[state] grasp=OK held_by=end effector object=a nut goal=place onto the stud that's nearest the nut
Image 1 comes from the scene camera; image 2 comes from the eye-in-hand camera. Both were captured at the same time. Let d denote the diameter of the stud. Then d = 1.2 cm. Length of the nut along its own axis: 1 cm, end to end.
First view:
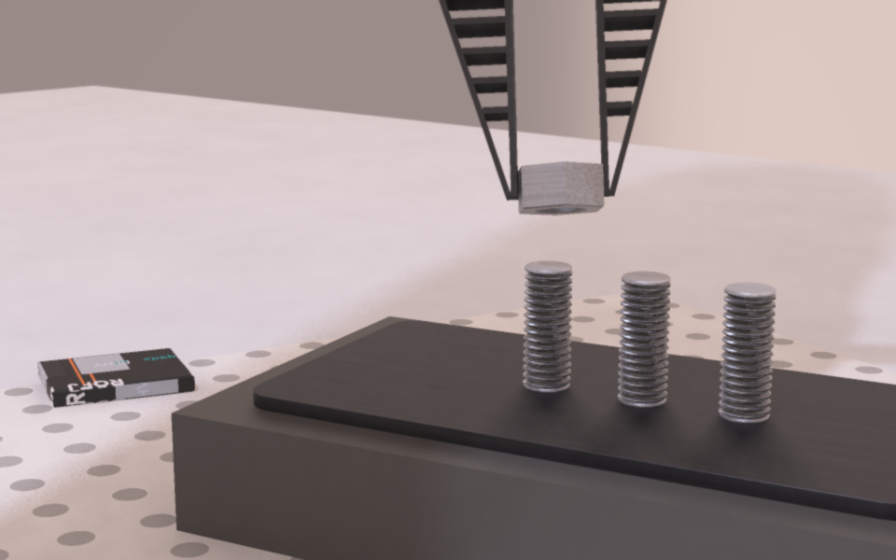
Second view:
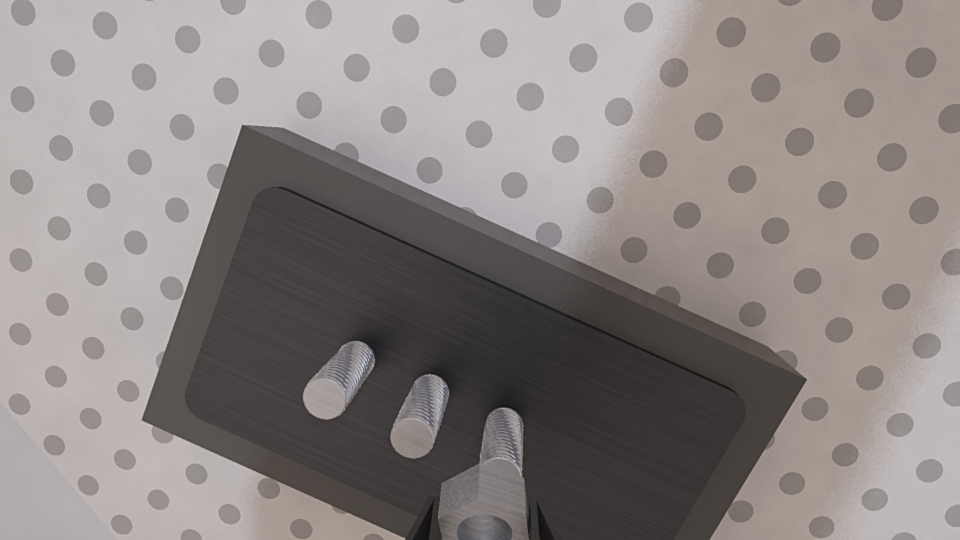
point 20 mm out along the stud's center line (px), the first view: x=549, y=184
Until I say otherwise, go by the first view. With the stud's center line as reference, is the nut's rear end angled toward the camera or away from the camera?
away
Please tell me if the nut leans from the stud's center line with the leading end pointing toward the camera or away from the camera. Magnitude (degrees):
toward, 16.6 degrees
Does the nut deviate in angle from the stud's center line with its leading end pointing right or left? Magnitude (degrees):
right, 2.7 degrees
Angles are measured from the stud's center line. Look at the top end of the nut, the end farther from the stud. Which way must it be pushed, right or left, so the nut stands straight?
Right
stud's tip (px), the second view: x=499, y=478
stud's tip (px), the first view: x=548, y=265
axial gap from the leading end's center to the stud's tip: 14.3 mm
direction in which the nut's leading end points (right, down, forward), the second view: [0.03, -0.47, 0.88]
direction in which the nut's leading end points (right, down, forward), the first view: [0.03, 1.00, -0.06]
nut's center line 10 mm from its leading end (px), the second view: x=484, y=532
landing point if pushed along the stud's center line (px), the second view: x=489, y=464
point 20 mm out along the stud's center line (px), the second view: x=495, y=525
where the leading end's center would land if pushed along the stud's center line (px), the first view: x=559, y=269
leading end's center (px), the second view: x=485, y=496
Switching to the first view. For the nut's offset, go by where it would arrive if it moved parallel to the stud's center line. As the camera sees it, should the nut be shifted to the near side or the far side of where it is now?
the far side
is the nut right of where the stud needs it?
yes
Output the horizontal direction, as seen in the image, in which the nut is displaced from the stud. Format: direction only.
right
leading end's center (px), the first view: x=560, y=210
